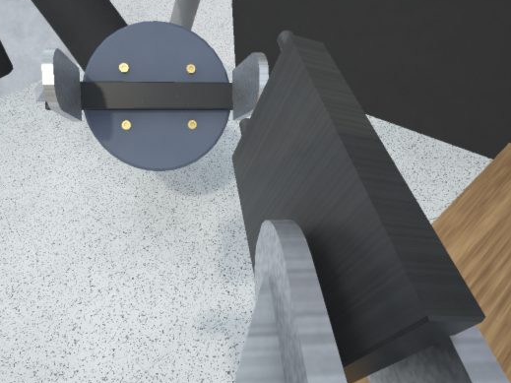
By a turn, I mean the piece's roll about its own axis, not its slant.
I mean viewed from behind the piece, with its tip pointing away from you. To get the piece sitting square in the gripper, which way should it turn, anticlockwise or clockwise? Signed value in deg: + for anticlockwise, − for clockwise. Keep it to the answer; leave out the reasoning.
14
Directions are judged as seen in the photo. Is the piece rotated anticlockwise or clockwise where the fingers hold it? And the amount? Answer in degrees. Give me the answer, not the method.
Clockwise, 14°
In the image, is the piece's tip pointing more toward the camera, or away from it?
Away
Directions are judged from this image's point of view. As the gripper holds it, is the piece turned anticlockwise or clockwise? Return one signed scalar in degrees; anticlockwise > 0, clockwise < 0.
-14
